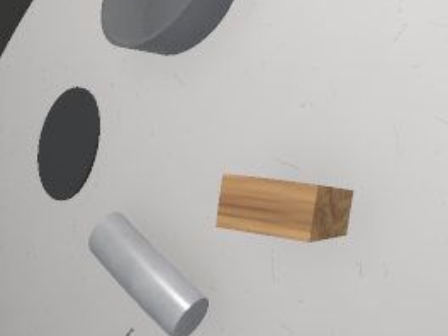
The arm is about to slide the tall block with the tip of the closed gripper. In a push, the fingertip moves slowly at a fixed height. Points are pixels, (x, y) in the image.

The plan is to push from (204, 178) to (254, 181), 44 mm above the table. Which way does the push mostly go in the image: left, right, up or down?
right

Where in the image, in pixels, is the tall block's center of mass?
(288, 206)

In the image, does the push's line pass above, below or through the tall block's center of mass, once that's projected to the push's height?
Above it

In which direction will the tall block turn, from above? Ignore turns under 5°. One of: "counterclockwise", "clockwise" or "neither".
clockwise
